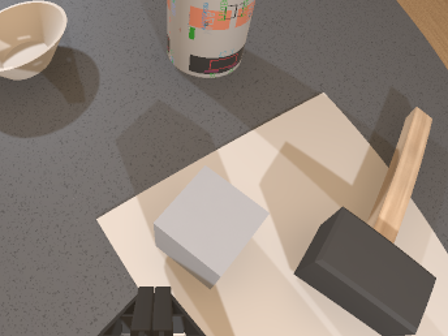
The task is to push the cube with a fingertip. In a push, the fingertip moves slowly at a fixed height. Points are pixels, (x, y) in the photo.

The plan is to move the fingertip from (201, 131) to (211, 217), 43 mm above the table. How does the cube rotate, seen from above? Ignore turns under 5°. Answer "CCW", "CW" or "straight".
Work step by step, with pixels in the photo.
In the photo, it goes mostly down.
The center of mass is at (208, 230). Projected to the push's height, it's at (211, 222).
The push's line passes through the center of mass.
Pushing down, through the center of mass, slides it with almost no turn.
Answer: straight
